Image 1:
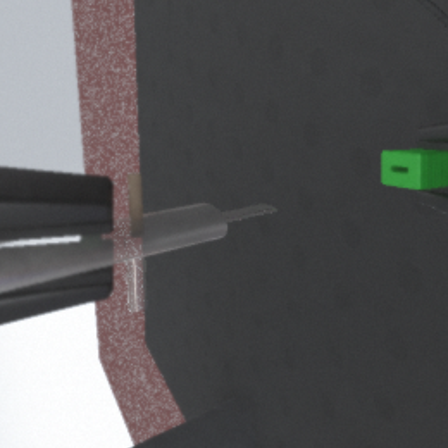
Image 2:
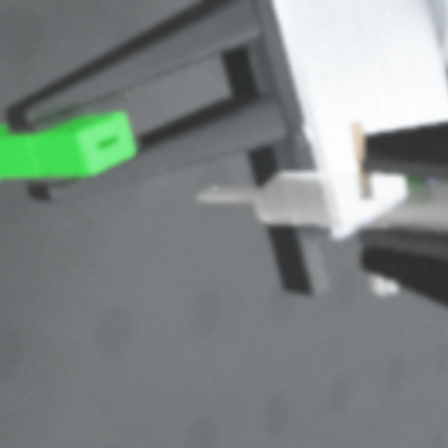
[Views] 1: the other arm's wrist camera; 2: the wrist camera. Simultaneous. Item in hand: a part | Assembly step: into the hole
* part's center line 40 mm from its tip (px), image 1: (63, 251)
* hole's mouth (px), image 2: (108, 142)
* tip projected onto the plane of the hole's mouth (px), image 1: (372, 194)
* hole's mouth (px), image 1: (399, 169)
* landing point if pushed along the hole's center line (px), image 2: (83, 195)
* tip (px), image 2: (205, 193)
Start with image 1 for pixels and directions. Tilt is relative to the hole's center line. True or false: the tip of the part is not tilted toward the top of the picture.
False
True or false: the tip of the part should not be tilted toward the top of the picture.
True
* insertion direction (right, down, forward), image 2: [-0.69, 0.07, 0.72]
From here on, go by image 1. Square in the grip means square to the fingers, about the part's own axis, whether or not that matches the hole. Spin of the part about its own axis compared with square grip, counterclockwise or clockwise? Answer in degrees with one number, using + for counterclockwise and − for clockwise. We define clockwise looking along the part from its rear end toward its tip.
15
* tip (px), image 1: (270, 207)
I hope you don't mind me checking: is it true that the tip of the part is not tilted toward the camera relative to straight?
Yes
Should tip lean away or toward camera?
toward
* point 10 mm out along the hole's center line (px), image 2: (145, 139)
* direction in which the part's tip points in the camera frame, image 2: [-0.74, 0.03, 0.67]
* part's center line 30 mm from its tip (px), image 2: (379, 200)
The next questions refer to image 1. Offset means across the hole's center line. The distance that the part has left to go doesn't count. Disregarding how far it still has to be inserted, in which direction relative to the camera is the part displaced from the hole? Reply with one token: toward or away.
away
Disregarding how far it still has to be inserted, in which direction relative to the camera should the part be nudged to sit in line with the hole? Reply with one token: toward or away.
toward
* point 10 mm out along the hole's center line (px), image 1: (367, 172)
